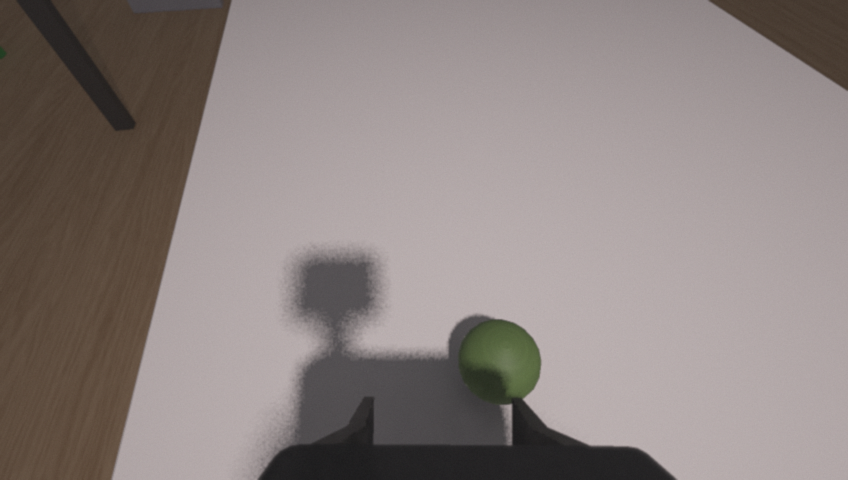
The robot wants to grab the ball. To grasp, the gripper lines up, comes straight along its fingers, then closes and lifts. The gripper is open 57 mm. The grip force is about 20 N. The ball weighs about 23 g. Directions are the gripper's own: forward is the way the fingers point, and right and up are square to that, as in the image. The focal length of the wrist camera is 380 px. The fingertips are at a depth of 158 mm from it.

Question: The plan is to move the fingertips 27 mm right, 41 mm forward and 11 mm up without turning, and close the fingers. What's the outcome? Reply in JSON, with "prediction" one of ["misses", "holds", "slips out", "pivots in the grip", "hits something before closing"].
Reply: {"prediction": "holds"}

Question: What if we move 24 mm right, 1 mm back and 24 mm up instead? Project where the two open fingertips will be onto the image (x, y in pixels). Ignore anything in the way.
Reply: (431, 363) and (569, 364)

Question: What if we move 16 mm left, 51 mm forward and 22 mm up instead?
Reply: (356, 339) and (460, 340)

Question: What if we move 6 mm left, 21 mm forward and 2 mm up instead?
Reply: (366, 397) and (487, 398)

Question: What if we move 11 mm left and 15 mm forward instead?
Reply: (353, 405) and (478, 406)
